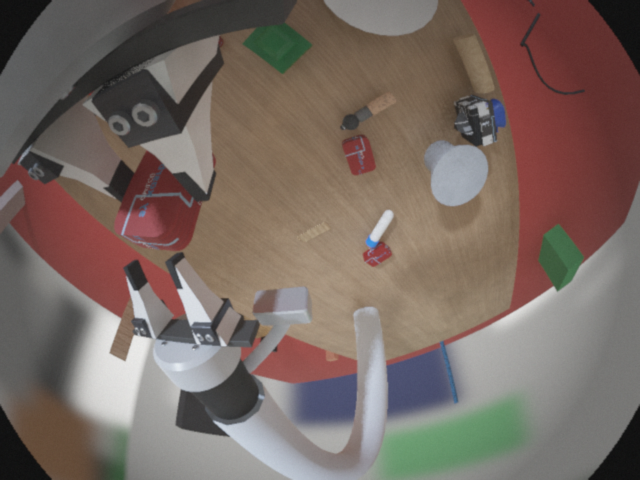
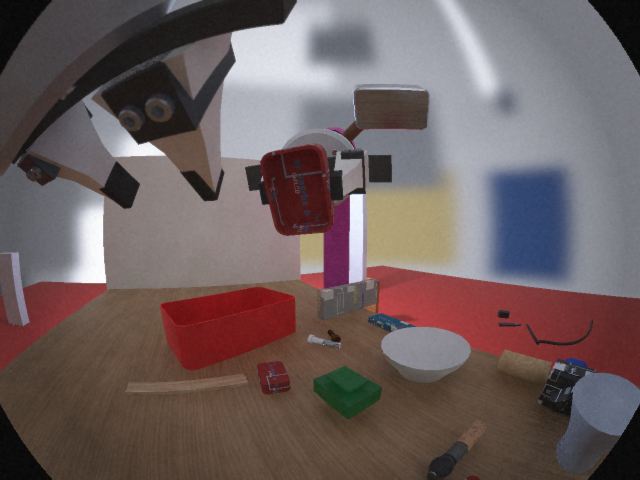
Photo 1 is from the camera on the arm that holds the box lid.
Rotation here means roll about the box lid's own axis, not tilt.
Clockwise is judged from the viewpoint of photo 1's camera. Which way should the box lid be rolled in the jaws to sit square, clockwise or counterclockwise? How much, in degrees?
counterclockwise, 3 degrees
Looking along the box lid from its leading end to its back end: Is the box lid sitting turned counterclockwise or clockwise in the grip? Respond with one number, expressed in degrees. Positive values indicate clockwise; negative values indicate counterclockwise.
-3
